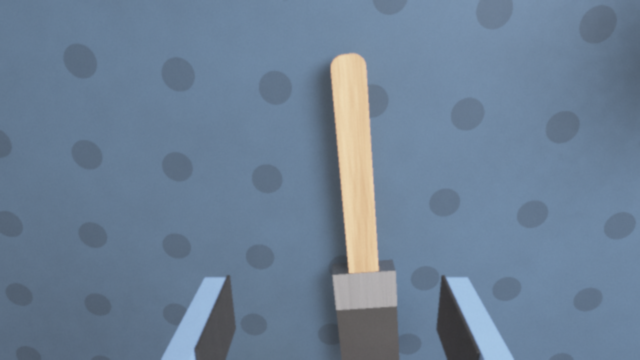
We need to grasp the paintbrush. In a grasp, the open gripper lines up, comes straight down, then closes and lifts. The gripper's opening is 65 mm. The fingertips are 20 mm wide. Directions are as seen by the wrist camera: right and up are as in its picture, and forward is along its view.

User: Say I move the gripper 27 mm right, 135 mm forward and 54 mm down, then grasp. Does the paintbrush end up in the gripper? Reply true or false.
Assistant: true

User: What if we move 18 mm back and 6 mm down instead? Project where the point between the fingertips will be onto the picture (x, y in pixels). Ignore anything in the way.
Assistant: [337, 344]
